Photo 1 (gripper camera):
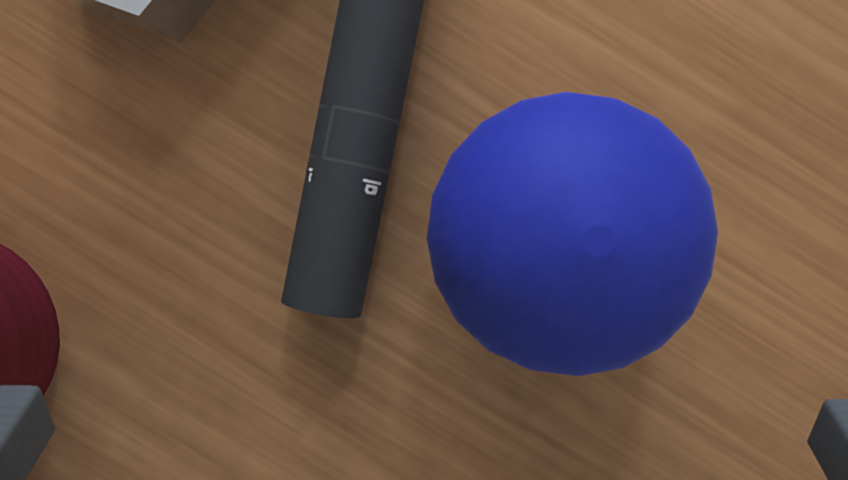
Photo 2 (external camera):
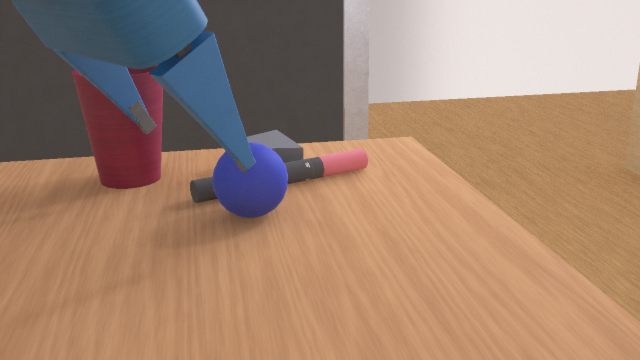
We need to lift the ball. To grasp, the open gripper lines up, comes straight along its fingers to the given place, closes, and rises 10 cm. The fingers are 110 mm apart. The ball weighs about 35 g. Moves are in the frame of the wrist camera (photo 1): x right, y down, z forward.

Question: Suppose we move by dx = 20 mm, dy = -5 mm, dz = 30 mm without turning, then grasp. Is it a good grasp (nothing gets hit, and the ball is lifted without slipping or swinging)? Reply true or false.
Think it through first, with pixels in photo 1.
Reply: Open fingertips: (240, 345) and (836, 354)
Their height above the table: 17 mm
Way in: clear.
The fingers overlap it by 10 mm from their tips.
They only catch its edge, so the first finger pushes it aside.
Answer: false

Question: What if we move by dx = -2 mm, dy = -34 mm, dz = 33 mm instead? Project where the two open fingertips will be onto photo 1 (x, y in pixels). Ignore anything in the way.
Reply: (129, 190) and (711, 197)

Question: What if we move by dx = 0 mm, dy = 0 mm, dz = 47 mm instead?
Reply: (165, 355) and (692, 363)
